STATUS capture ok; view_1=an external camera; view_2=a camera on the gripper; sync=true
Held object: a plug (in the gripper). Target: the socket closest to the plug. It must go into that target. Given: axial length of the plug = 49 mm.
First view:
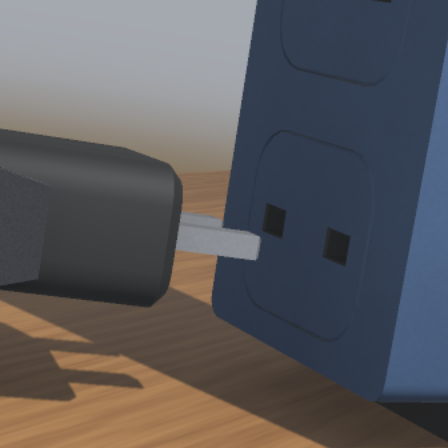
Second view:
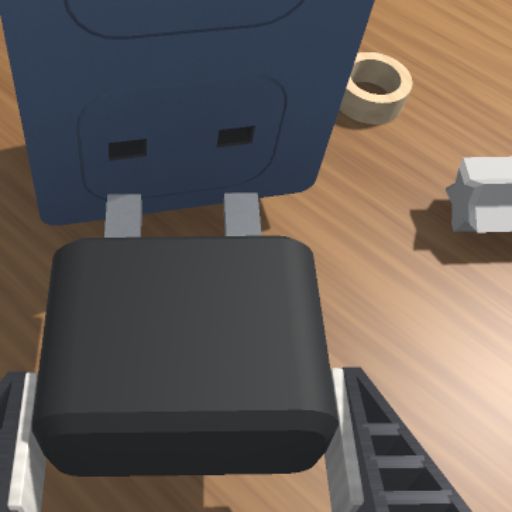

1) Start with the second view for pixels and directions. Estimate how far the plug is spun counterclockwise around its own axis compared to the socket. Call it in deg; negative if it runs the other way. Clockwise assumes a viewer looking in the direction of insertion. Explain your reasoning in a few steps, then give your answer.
Across its tip, its midline runs from (108, 199) to (256, 197)
Matched to the socket, that would run from (108, 196) to (256, 200)
So it's rolled about 3° counterclockwise
=> 3
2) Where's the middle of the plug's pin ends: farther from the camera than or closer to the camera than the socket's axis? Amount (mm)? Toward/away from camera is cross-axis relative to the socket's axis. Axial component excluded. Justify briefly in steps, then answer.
The second view: tip at (182, 198), socket at (182, 143)
The first view: tip at (235, 237), socket at (304, 233)
Let g be the gap along the axis, d the offset away from the second view's camera, and s the offset to the right in the second view
s ≈ -2.8 mm
In the second view it looks 10.1 mm out along the axis: 0.76 g + 0.65 d + 0.01 s = 10.1
In the first view it looks 1.6 mm across the axis (down is positive): 1.0 d - 0.05 s = 1.6
Solving: g = 12.1 mm, d = 1.5 mm
=> farther, 1.5 mm
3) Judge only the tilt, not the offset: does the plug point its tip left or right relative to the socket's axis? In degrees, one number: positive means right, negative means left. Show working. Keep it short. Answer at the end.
Tip at (182, 198)
30 mm back along its center line: (184, 340)
If it were straight, that would be at (219, 339)
The difference has a component of 34.0 px left
At about 6.03 px/mm, that's 34.0 / 6.03 = 5.6 mm
Its rear end leans asin(5.6 / 30) = 11° that way, so its tip points right
=> 11
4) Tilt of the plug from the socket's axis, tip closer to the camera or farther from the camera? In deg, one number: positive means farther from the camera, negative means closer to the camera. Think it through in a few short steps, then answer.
If it were straight, the plug would be seen about 54° from end-on
It's seen about 51° from end-on
Its rear end leans 54 - 51 = 3° closer to the camera, so its tip points farther from the camera
=> 3
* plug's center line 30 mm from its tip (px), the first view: (65, 214)
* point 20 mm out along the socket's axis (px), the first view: (202, 225)
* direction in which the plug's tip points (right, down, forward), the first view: [0.94, 0.10, 0.34]
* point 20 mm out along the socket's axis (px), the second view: (204, 224)
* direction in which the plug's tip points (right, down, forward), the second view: [-0.01, -0.80, 0.60]
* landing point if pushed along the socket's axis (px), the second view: (170, 151)
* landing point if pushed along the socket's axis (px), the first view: (295, 241)
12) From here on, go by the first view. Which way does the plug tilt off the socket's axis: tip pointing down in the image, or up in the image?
down
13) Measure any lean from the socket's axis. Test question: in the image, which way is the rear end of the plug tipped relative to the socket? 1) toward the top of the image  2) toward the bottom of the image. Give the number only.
1
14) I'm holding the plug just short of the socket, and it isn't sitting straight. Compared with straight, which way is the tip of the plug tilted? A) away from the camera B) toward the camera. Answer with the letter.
B
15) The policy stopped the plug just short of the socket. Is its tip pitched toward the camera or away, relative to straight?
Its tip is pitched toward the camera.
